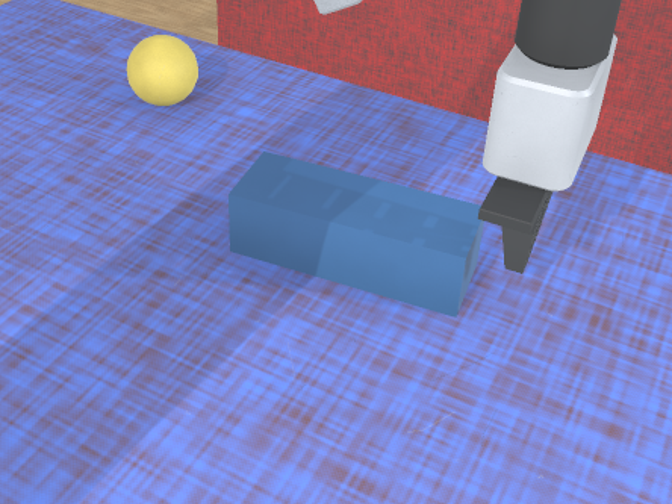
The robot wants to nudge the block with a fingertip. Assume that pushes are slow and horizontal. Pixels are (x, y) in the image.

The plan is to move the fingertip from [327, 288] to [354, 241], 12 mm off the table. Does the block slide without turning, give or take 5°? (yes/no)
yes
